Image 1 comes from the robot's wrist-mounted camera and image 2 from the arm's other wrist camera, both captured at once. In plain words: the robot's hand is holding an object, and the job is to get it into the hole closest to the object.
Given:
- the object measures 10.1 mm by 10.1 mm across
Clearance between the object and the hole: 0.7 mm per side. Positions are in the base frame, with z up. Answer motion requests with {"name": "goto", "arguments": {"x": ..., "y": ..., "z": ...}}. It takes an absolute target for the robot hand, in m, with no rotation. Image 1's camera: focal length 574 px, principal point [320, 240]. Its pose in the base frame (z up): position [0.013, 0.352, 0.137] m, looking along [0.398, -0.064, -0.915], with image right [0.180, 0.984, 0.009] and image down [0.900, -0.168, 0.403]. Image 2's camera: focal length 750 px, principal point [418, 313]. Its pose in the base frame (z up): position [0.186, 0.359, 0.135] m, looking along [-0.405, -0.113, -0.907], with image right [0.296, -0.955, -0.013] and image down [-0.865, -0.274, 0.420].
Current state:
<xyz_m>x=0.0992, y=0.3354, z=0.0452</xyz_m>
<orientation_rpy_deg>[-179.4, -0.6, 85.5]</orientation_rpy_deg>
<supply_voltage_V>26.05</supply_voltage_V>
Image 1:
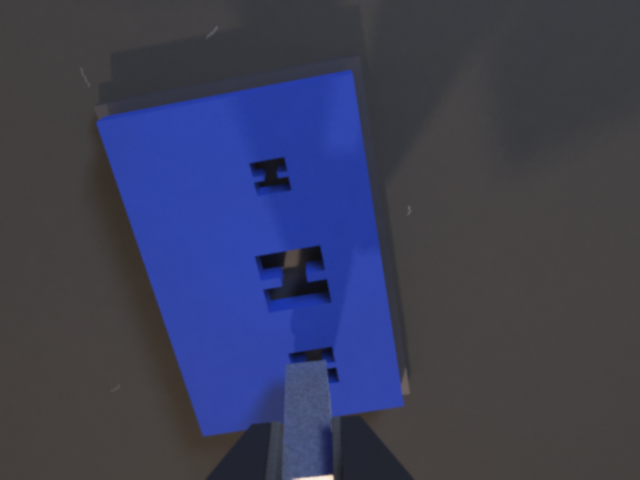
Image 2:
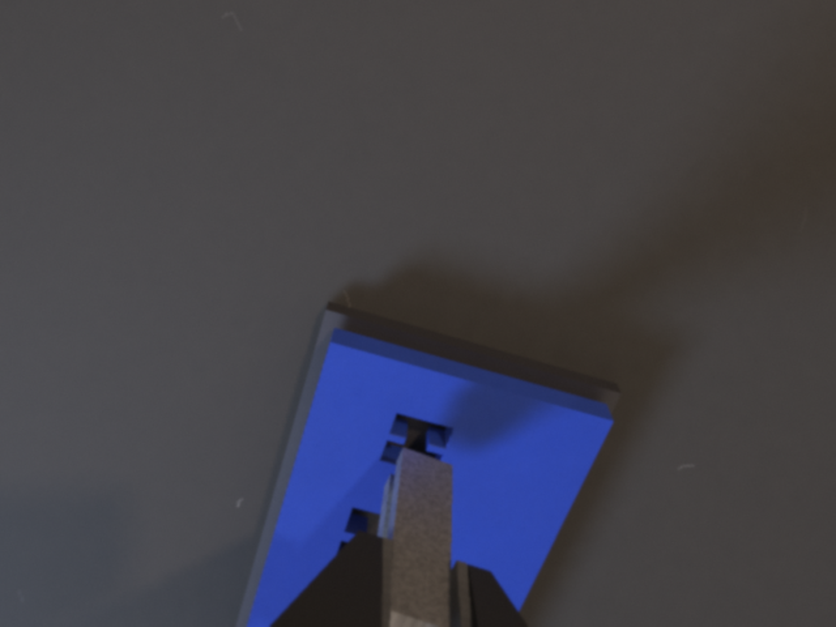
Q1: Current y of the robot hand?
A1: 0.3354 m
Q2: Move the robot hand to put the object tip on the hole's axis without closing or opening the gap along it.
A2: {"name": "goto", "arguments": {"x": 0.1013, "y": 0.3365, "z": 0.0452}}
